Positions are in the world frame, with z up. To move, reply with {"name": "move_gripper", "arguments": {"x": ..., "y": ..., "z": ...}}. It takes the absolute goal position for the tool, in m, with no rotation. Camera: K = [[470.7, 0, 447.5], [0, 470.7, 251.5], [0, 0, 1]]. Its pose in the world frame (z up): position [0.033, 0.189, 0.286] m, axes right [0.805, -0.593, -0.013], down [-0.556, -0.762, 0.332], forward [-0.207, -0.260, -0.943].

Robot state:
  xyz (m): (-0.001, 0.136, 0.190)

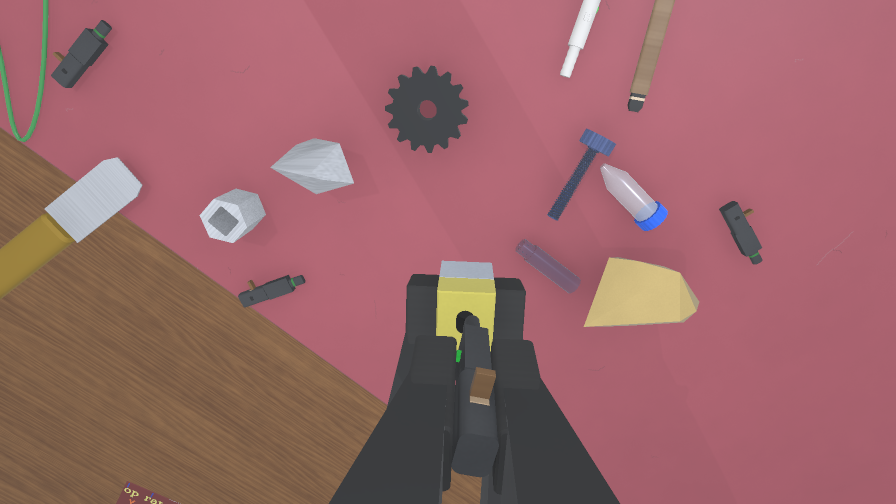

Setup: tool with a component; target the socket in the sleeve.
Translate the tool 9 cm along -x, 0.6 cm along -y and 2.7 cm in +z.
{"name": "move_gripper", "arguments": {"x": -0.091, "y": 0.130, "z": 0.217}}
